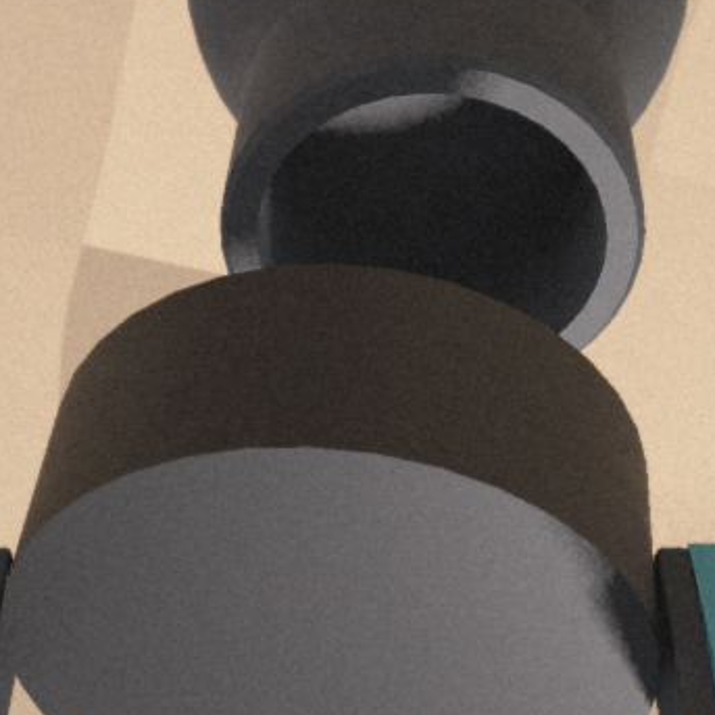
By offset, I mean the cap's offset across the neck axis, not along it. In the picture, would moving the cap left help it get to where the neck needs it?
No

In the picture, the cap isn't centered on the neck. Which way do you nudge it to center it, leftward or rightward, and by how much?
Rightward, 5.2 mm

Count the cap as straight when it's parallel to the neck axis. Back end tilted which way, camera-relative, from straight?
Away from the camera.

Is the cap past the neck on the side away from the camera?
Yes

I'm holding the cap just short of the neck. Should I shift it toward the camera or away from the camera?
I should shift it toward the camera.

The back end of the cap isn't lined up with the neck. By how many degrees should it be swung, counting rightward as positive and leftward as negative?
+2°
